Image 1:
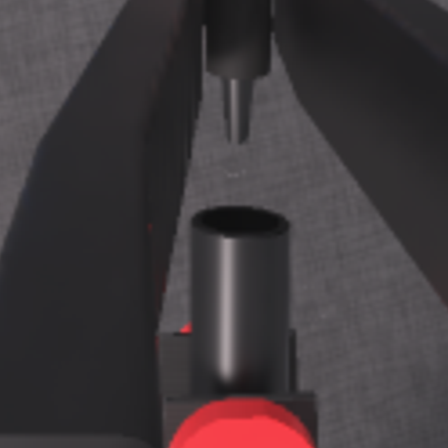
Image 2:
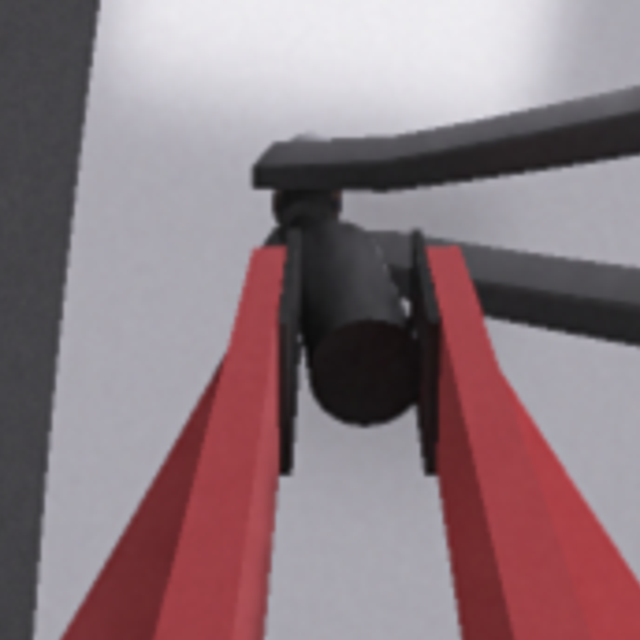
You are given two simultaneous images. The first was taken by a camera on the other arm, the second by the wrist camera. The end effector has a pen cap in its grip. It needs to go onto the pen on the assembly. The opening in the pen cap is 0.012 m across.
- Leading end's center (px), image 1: (240, 220)
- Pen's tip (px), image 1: (237, 140)
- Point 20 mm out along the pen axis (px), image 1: (236, 265)
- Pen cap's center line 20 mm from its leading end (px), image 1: (239, 354)
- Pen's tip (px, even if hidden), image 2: (302, 245)
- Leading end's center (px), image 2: (335, 263)
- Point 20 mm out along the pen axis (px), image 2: (298, 282)
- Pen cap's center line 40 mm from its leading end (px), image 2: (361, 350)
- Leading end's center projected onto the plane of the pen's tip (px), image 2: (335, 245)
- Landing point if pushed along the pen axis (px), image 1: (240, 153)
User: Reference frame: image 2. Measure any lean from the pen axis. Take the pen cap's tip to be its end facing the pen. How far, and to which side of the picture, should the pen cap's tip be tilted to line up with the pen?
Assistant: 5° to the right
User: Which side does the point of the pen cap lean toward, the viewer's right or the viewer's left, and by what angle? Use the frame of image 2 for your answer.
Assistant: The viewer's left, 5°
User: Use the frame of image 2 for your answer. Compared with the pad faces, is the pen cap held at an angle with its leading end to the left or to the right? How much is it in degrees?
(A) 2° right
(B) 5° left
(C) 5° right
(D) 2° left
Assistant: B
